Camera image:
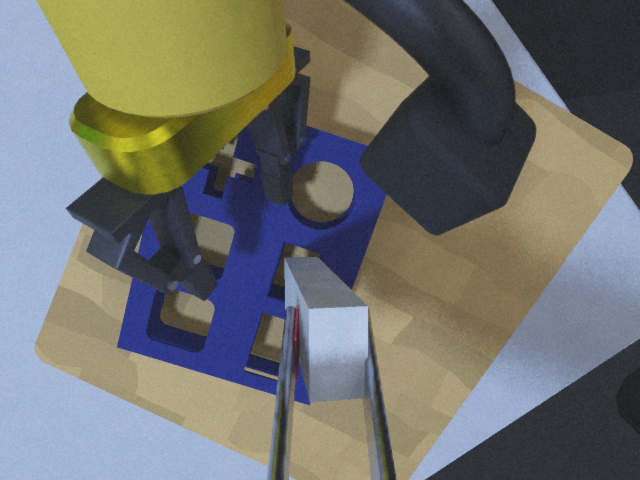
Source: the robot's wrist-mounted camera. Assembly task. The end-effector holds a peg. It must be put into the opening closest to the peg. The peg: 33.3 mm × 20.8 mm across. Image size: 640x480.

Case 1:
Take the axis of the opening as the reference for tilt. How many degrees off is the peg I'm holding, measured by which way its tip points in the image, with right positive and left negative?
-8°
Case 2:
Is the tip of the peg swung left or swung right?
It's swung left.
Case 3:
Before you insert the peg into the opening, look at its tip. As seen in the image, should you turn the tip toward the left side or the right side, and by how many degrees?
The right side, 8 degrees
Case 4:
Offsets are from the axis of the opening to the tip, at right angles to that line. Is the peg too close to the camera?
No.
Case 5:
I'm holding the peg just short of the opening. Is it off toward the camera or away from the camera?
It's off away from the camera.
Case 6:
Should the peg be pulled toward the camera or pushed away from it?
pulled
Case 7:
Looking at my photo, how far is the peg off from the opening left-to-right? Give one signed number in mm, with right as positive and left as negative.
+5.0 mm
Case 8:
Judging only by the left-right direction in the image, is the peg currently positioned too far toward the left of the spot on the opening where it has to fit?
No
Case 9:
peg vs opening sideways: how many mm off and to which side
5.0 mm, right
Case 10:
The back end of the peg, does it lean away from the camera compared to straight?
No
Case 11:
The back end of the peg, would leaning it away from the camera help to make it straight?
Yes
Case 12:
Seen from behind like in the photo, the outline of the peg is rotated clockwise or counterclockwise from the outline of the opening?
counterclockwise
